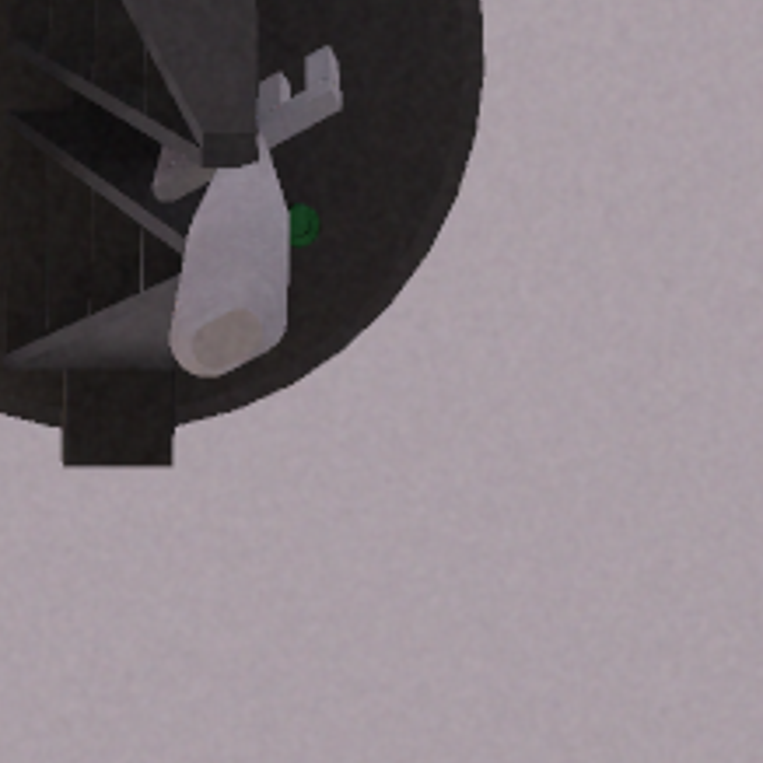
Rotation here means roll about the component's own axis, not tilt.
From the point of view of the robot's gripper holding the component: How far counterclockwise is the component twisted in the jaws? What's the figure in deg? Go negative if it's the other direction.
-30
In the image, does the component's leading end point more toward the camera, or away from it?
Toward
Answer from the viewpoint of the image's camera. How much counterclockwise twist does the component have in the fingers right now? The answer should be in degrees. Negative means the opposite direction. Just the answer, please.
+30
